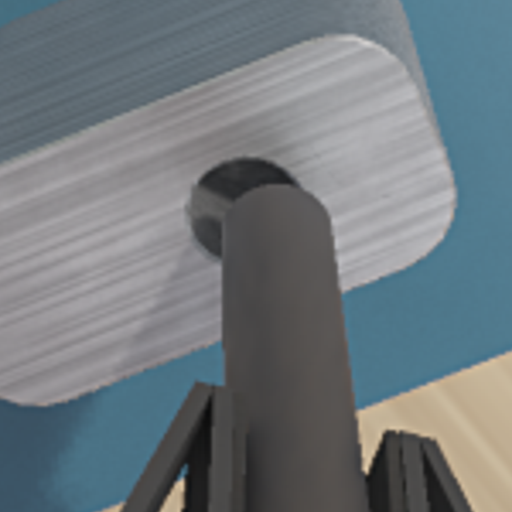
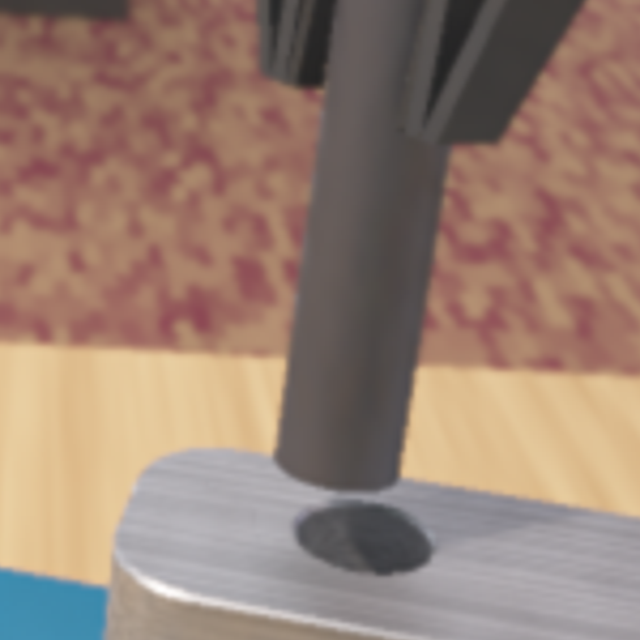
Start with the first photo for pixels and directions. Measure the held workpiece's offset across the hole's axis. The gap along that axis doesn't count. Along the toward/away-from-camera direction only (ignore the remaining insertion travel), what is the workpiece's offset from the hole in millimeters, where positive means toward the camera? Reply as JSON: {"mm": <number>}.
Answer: {"mm": 1.2}
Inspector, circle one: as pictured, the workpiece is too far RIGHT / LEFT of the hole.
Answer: Right
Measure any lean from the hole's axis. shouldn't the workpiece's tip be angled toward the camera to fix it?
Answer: no
